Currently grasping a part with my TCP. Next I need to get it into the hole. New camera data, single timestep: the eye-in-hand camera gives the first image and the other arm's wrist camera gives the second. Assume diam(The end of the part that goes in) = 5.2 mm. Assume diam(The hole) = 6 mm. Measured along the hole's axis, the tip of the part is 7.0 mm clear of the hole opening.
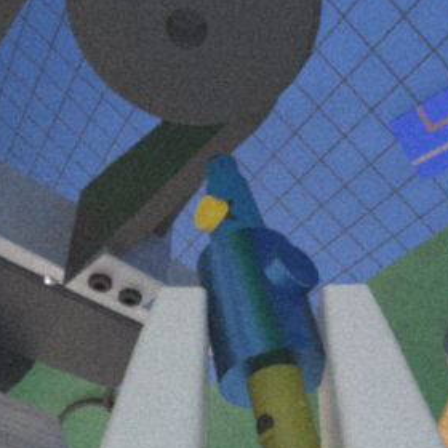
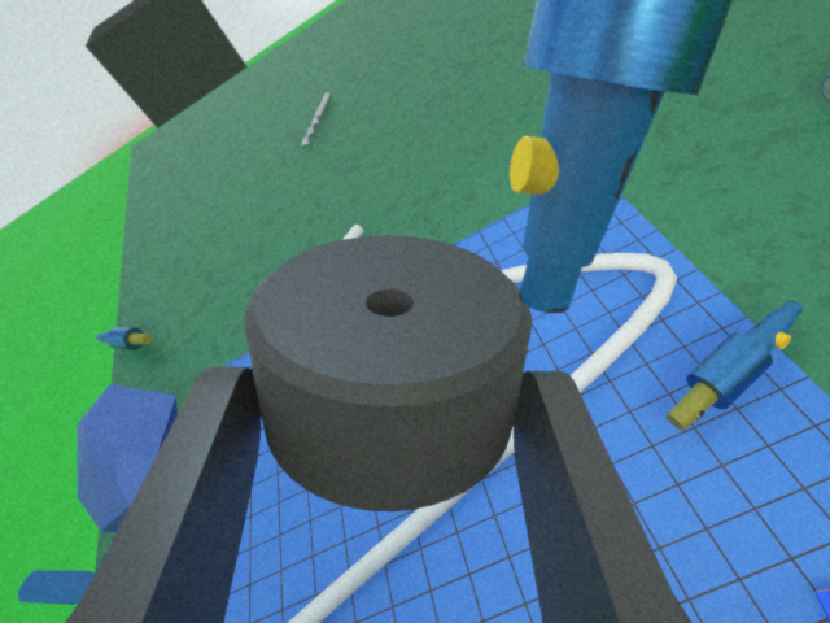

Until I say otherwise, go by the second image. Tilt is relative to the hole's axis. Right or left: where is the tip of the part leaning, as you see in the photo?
left
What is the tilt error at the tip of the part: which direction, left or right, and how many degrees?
Left, 5.5°
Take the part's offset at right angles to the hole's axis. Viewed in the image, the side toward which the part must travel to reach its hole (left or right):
Left
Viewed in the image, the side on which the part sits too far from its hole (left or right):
Right
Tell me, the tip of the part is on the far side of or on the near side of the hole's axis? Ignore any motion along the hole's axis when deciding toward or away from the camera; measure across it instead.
Near side
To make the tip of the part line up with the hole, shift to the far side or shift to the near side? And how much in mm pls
Far side, 8 mm
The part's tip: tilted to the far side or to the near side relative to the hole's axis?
Near side
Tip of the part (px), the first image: (221, 166)
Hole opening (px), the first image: (186, 29)
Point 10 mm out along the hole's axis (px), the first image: (184, 72)
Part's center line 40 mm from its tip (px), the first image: (273, 375)
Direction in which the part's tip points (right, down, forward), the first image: [-0.18, -0.83, 0.52]
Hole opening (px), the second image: (389, 302)
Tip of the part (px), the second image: (543, 301)
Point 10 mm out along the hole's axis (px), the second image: (390, 228)
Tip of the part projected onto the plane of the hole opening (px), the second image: (532, 354)
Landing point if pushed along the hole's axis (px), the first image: (221, 137)
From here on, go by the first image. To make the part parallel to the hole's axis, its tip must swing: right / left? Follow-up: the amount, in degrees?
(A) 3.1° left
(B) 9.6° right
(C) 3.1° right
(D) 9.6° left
B
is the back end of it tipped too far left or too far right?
right
